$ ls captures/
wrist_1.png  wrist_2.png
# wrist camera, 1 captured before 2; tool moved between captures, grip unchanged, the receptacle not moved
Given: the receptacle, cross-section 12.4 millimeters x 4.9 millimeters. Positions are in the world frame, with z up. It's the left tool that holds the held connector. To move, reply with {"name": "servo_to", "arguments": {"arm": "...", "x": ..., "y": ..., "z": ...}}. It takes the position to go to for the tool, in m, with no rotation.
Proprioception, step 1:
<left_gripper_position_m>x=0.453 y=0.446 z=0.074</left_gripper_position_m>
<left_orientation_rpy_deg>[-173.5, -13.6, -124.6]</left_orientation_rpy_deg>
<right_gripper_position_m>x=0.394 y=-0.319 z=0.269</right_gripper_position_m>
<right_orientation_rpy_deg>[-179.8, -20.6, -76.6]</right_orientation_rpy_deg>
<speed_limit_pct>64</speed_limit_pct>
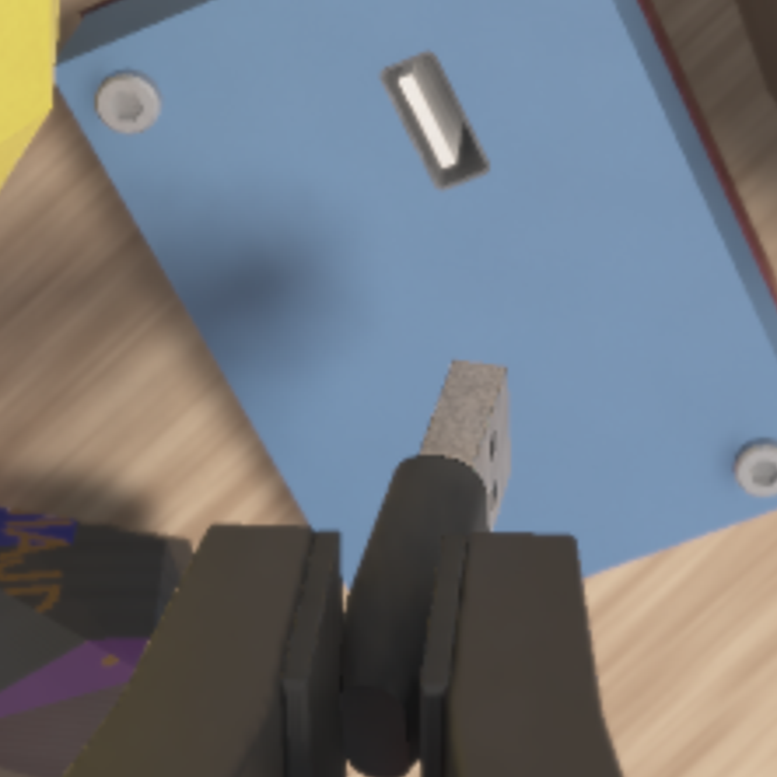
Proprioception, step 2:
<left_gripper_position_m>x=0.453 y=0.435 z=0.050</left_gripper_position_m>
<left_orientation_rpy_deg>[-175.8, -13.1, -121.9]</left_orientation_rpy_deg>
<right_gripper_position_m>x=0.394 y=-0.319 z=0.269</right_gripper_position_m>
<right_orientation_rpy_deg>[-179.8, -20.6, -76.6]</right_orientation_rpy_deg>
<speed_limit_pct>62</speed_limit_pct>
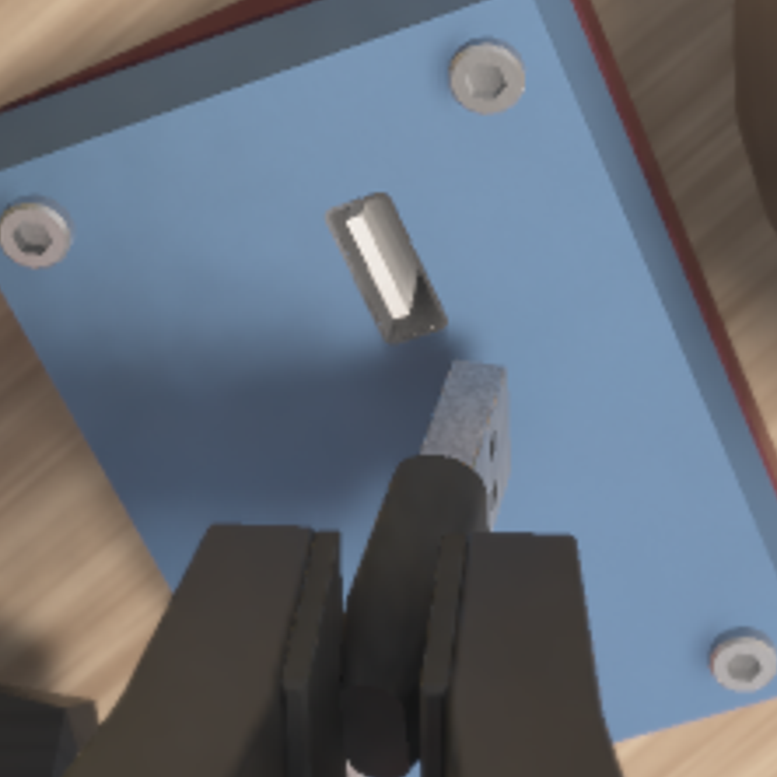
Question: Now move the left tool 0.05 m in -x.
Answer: {"name": "servo_to", "arguments": {"arm": "left", "x": 0.403, "y": 0.435, "z": 0.050}}
